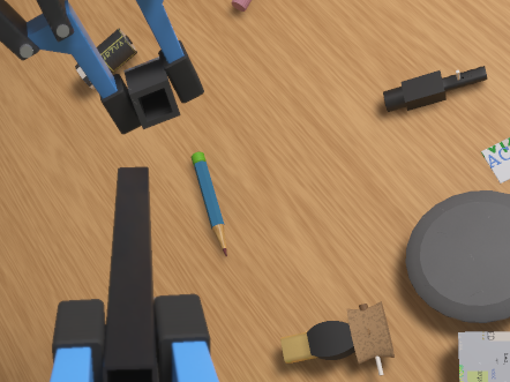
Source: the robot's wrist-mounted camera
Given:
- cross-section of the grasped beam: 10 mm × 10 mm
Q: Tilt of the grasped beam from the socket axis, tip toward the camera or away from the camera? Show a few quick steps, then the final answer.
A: If it were straight, the grasped beam would be seen about 31° from end-on
It's seen about 20° from end-on
Its back end leans 31 - 20 = 11° toward the camera, so its tip points away from the camera
=> away
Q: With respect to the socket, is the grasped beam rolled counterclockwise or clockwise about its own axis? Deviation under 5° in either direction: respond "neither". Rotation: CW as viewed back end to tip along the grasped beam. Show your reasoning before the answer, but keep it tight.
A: Across its tip, its midline runs from [118, 182] to [149, 181]
Matched to the socket, that would run from [119, 187] to [148, 176]
So it's rolled about 18° clockwise
=> clockwise
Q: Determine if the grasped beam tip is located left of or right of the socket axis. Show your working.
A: Tip at [133, 181], socket at [155, 105]
Gap along the axis ≈ 49.6 mm
Pushed straight in, it lands at [120, 115]
Its miss has a component of 36.7 px left
Scale that way ≈ 2.66 px/mm
Offset = 36.7 / 2.66 = 13.8 mm
=> left
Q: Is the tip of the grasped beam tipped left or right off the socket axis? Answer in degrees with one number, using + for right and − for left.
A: 4
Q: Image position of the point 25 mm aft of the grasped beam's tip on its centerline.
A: [133, 211]
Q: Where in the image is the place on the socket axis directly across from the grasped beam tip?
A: [175, 170]
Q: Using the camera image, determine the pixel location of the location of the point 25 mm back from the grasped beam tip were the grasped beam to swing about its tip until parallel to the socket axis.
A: [142, 224]
